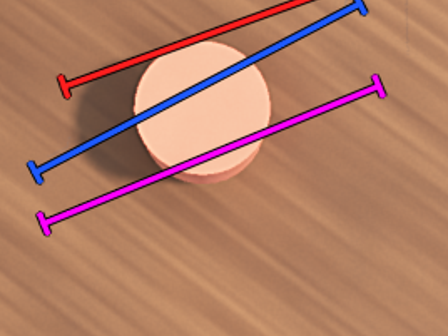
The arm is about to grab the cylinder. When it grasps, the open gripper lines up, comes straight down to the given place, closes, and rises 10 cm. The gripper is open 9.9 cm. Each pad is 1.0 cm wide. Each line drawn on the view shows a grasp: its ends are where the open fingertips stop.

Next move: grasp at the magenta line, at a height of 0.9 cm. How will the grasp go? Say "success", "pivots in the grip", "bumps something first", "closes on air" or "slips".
success
